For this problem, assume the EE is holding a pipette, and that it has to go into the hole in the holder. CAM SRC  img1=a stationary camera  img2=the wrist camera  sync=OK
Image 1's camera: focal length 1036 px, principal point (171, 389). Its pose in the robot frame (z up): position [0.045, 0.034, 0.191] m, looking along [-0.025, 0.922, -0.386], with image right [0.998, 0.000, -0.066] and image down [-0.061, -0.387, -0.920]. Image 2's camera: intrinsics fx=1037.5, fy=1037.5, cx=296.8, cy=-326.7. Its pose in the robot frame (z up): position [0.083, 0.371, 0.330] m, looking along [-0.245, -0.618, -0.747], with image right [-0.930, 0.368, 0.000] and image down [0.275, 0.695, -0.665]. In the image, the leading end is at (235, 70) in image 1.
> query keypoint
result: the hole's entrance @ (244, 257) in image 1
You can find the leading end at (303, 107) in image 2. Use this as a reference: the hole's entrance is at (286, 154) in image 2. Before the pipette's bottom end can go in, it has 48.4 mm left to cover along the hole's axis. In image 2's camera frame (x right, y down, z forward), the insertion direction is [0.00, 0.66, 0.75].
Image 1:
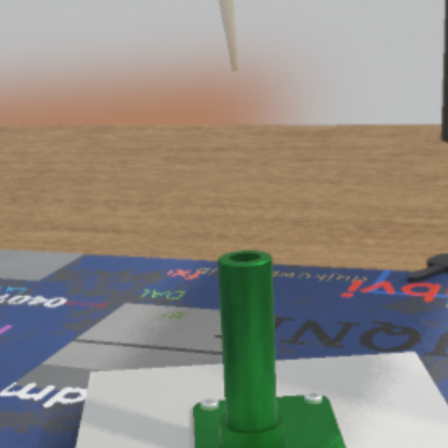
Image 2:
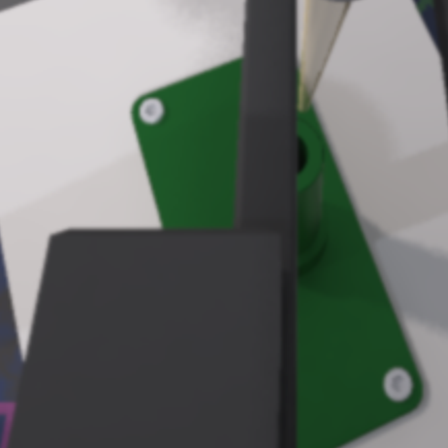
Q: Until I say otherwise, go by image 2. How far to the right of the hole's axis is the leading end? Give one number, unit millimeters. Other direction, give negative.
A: +3.1
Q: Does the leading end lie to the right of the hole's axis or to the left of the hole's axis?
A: Right
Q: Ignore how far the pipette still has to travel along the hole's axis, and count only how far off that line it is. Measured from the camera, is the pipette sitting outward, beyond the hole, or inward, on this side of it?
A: Inward
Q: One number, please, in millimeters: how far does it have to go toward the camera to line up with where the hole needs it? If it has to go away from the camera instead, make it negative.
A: -7.6 mm
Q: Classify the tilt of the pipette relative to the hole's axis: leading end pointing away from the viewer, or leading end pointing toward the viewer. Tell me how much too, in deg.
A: 3 degrees toward
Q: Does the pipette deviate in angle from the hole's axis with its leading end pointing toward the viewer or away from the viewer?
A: Toward
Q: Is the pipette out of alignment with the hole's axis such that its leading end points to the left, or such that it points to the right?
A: Left
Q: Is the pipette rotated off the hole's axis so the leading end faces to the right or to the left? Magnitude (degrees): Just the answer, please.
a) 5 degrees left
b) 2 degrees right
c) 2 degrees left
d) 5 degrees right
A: a
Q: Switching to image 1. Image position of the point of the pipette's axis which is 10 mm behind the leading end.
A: (229, 30)
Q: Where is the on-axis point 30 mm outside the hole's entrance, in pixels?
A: (240, 146)
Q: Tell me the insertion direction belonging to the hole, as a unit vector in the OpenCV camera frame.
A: [0.07, 0.92, 0.39]
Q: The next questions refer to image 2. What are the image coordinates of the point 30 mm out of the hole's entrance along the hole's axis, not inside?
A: (285, 100)
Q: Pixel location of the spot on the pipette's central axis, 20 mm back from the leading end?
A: (315, 52)
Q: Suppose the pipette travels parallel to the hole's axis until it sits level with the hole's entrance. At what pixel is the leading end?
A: (302, 195)
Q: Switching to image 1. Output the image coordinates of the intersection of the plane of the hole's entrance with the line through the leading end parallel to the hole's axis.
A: (242, 249)
